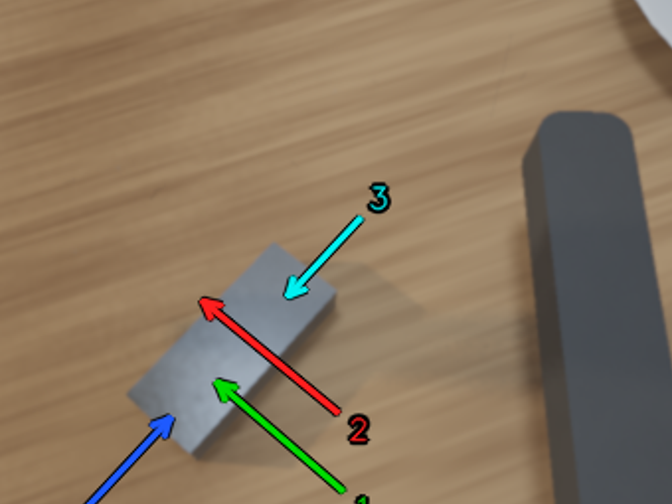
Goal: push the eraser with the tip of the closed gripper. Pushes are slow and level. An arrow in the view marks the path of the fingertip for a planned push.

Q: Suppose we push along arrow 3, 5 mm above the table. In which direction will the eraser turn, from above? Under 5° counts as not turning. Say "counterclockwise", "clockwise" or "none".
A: none
